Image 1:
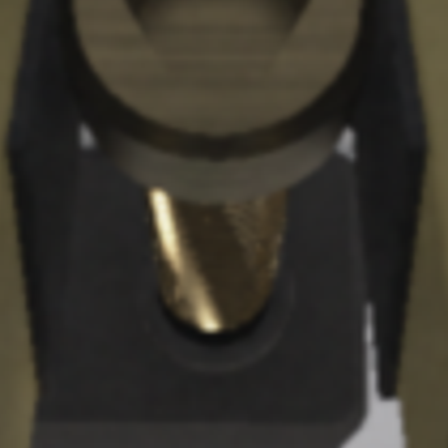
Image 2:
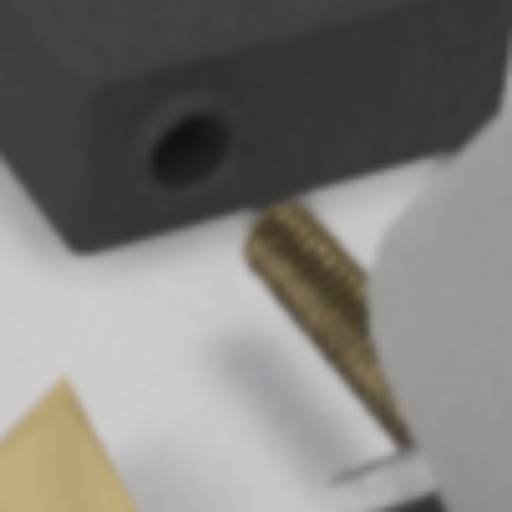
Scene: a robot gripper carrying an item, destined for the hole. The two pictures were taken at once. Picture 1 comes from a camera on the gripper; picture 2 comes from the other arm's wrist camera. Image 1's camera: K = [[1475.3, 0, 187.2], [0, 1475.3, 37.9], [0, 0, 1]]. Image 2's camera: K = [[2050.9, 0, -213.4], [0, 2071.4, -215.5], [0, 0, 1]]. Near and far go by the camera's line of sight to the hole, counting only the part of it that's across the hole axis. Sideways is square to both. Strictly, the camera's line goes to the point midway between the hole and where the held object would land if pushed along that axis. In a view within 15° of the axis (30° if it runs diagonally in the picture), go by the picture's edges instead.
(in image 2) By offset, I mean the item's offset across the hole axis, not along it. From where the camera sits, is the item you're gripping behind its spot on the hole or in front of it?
In front

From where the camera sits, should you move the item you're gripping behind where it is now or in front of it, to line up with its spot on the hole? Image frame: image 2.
Behind
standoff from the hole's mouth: 21.5 mm
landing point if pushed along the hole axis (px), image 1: (216, 309)
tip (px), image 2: (277, 235)
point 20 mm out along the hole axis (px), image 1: (214, 250)
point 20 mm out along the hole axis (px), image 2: (270, 242)
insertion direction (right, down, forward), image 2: [-0.35, -0.44, 0.83]

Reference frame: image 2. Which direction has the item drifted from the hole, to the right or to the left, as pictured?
It has drifted to the right.

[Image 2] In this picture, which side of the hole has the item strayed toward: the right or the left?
It has strayed toward the right.
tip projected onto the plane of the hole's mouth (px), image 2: (195, 142)
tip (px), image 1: (216, 272)
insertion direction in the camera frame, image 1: [0.02, 0.35, 0.94]
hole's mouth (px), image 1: (214, 287)
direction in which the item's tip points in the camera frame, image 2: [-0.35, -0.46, 0.82]
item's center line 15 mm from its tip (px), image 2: (340, 308)
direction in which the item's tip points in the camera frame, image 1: [0.02, 0.37, 0.93]
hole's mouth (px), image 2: (195, 156)
